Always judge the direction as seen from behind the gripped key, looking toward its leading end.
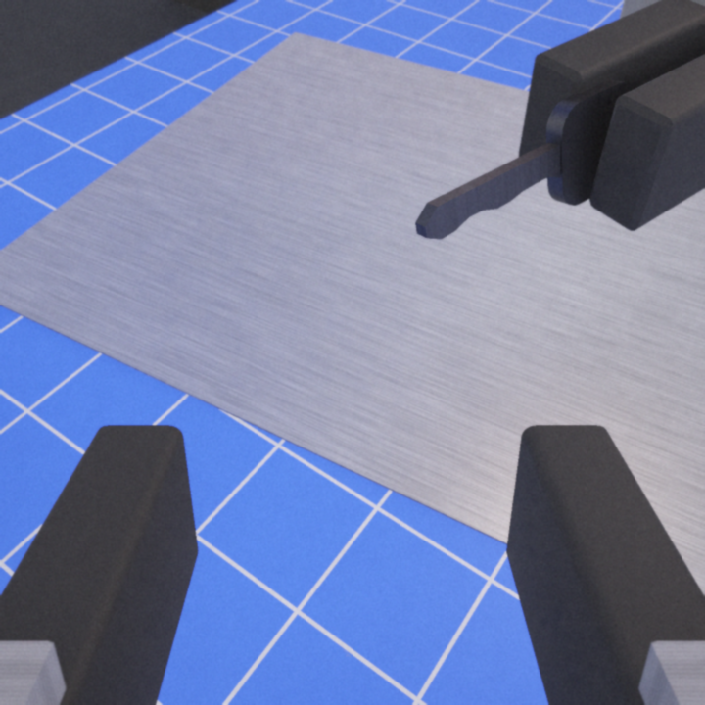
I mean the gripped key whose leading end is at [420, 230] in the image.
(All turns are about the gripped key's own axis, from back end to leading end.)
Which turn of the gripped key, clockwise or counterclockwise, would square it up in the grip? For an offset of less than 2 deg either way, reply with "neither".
counterclockwise
